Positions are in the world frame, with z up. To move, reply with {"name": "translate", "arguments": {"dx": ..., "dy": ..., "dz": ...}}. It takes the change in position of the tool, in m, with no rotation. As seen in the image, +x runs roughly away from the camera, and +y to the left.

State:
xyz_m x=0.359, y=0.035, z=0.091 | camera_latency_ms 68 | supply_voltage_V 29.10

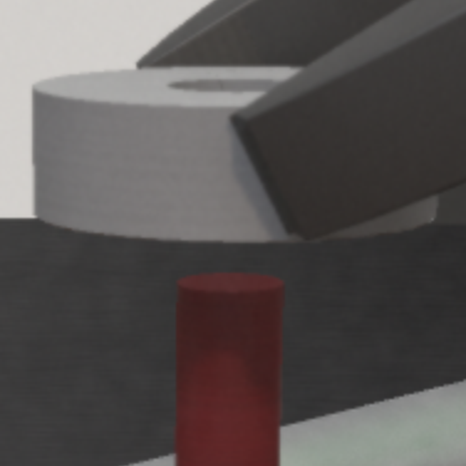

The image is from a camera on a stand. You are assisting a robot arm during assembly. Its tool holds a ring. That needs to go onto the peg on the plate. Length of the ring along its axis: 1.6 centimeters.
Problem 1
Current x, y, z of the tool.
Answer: x=0.359, y=0.035, z=0.091
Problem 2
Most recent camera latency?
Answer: 68 ms
